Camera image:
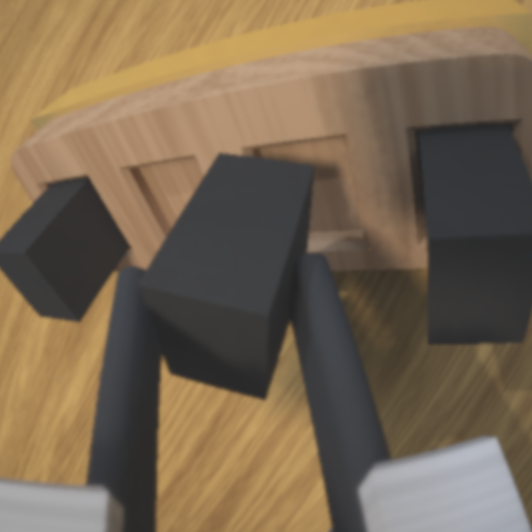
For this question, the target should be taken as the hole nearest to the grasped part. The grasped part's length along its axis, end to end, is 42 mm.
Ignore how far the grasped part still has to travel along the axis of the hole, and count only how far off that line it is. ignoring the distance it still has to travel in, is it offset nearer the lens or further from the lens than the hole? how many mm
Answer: nearer the lens, 1.5 mm
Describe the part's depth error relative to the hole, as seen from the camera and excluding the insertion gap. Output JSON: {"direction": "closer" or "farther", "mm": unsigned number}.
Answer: {"direction": "closer", "mm": 1.5}
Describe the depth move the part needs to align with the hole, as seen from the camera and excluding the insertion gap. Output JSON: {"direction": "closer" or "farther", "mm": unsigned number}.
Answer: {"direction": "farther", "mm": 1.5}
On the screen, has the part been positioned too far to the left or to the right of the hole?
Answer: It has been positioned too far to the left.
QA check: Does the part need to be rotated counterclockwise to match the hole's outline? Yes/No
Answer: Yes
